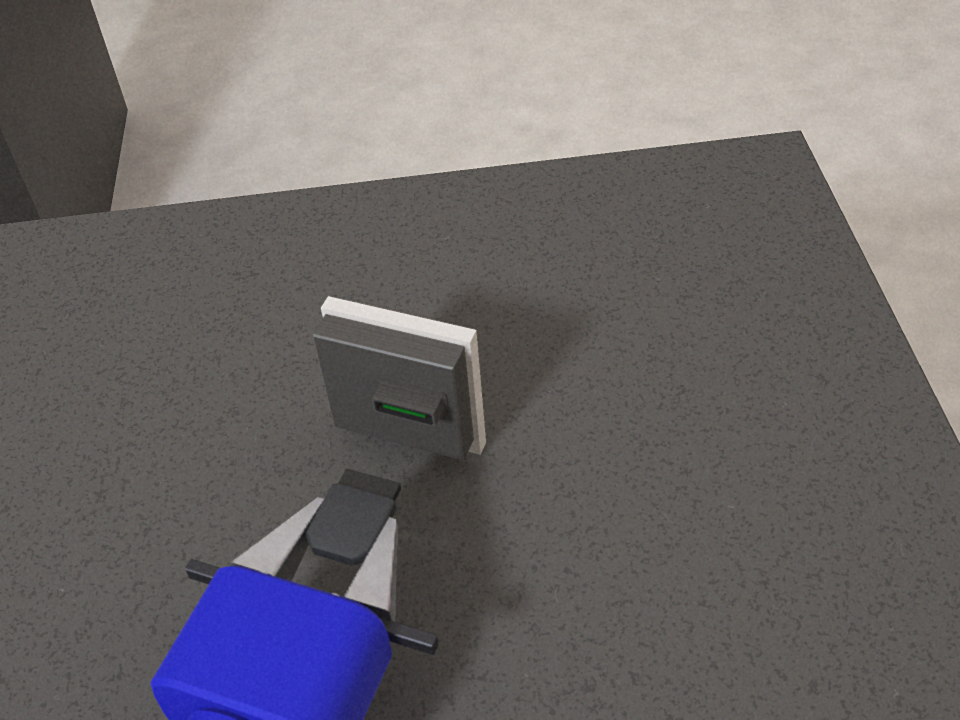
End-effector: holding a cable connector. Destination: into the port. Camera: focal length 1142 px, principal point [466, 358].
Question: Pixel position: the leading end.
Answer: [373, 478]
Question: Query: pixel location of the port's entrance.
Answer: [403, 412]
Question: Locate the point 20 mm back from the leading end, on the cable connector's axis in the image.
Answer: [356, 511]
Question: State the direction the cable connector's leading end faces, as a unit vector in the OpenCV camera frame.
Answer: [0.35, -0.70, 0.63]
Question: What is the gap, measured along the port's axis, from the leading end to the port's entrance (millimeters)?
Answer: 37.3
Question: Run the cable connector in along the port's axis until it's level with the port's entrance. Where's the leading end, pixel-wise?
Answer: [404, 420]
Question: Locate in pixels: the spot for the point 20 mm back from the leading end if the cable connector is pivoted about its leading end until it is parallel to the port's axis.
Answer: [356, 511]
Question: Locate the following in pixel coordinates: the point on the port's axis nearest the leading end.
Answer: [372, 470]
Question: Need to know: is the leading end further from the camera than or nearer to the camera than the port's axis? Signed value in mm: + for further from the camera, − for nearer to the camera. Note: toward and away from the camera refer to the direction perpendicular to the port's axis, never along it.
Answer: 5.6
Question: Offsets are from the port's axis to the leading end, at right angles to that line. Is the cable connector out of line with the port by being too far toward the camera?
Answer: No
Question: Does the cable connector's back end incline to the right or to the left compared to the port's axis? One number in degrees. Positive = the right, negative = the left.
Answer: 0
